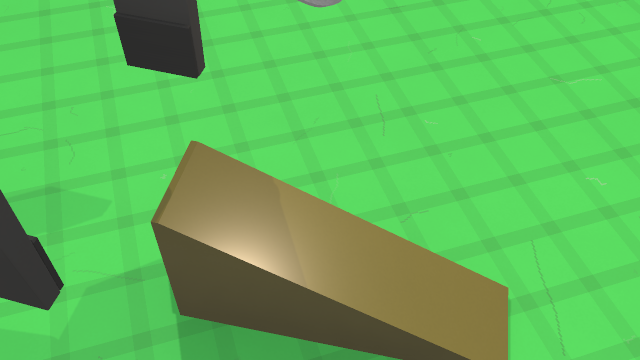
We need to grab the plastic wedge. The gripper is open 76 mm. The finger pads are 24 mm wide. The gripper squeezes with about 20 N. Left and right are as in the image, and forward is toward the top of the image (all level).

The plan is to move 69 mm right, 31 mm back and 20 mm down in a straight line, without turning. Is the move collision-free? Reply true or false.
true
